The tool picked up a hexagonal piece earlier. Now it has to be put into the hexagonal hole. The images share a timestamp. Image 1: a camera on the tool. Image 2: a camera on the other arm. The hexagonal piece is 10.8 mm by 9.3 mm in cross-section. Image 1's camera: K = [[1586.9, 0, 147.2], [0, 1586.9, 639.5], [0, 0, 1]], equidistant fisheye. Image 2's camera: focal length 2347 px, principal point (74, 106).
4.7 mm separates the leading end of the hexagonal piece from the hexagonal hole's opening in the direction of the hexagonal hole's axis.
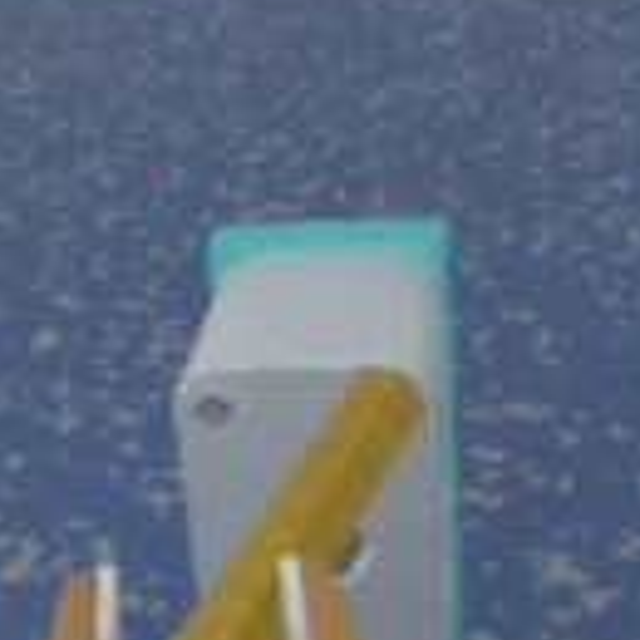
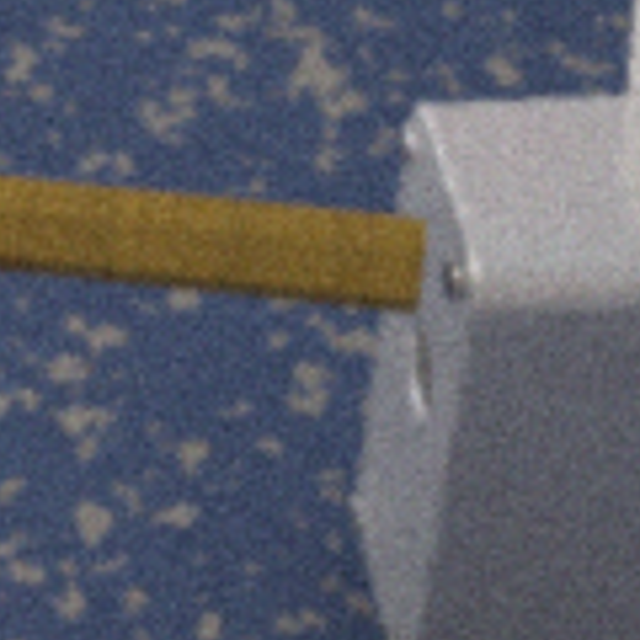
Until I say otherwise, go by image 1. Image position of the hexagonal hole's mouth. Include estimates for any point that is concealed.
(326, 550)
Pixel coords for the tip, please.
(384, 403)
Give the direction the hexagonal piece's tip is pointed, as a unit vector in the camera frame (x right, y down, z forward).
[0.41, -0.56, 0.72]
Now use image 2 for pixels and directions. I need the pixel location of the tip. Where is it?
(421, 266)
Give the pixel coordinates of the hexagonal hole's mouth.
(419, 367)
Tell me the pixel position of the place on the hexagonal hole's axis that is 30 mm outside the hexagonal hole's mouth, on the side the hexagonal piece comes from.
(169, 379)
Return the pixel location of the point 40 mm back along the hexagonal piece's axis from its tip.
(58, 229)
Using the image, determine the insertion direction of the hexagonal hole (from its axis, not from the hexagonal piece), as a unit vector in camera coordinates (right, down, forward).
[1.00, -0.04, 0.09]
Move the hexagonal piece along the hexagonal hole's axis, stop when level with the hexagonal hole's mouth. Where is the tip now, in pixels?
(464, 264)
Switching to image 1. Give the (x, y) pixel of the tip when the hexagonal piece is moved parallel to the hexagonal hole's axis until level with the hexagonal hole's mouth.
(387, 387)
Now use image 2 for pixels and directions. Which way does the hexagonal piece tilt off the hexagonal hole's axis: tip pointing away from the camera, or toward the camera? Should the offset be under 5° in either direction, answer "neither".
toward
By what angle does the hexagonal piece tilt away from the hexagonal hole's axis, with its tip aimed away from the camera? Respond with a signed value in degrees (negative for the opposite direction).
-10
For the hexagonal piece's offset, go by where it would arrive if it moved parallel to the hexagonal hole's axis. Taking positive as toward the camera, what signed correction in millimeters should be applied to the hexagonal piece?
-24 mm
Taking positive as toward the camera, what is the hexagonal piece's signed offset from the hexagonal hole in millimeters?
+24 mm
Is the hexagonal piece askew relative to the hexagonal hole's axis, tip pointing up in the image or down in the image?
down
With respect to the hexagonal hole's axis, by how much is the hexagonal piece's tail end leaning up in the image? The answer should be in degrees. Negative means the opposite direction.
9
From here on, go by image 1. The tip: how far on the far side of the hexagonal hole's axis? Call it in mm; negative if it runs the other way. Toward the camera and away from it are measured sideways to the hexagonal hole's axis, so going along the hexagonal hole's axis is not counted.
-26
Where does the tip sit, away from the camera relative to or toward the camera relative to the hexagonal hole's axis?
toward
